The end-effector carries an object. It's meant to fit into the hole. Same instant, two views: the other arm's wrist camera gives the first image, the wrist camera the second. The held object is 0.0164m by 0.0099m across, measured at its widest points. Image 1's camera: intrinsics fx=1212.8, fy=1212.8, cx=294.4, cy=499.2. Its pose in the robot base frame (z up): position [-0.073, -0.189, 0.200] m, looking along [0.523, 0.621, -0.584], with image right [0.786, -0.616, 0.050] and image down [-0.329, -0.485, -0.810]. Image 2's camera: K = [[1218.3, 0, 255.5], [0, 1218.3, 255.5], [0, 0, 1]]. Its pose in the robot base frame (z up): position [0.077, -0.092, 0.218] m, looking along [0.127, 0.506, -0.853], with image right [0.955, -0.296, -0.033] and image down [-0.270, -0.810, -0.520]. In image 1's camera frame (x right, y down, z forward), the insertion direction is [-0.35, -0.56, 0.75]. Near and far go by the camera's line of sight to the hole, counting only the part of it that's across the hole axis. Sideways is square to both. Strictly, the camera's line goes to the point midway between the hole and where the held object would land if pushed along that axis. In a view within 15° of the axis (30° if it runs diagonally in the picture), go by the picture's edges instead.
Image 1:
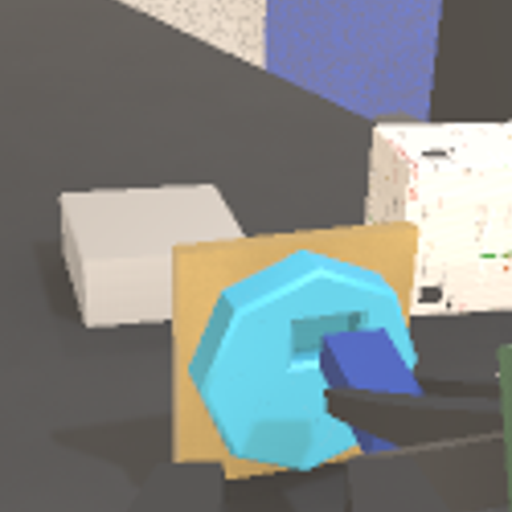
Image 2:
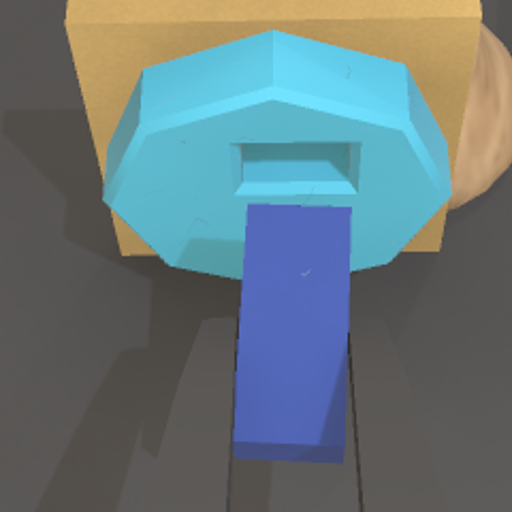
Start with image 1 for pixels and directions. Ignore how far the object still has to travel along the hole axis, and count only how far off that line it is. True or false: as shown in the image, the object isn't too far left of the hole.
True
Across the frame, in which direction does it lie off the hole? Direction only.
right
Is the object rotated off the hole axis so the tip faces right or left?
Right
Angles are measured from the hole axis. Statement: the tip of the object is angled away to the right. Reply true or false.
true
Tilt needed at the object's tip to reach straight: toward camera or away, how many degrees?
Away, 4°
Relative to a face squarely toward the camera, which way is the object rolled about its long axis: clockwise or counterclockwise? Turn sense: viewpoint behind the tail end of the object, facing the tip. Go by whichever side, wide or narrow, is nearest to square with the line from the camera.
Clockwise
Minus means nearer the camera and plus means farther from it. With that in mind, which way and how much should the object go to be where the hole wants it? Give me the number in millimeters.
+3.8 mm
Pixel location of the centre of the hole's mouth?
(328, 341)
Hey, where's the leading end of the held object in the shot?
(351, 347)
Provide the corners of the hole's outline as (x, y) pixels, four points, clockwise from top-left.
(296, 324), (362, 316), (358, 356), (294, 365)
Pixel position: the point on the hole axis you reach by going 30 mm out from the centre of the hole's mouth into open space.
(373, 398)
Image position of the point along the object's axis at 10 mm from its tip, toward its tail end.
(364, 370)
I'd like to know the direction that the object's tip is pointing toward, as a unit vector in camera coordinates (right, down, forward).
[-0.29, -0.67, 0.69]
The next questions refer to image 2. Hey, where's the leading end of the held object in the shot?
(299, 218)
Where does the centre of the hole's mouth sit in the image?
(295, 169)
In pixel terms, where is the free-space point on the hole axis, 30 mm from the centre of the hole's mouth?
(297, 325)
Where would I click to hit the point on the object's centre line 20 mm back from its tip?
(294, 335)
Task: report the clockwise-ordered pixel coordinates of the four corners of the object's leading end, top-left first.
(247, 203), (351, 206), (349, 233), (249, 230)
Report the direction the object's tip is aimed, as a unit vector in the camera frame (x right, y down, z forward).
[0.06, -0.91, 0.41]
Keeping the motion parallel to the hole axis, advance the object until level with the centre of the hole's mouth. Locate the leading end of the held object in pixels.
(298, 150)
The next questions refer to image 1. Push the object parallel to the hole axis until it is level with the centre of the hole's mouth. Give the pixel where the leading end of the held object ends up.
(331, 323)
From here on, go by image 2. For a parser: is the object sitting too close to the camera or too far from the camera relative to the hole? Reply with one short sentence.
It is too close to the camera.
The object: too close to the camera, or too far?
Too close
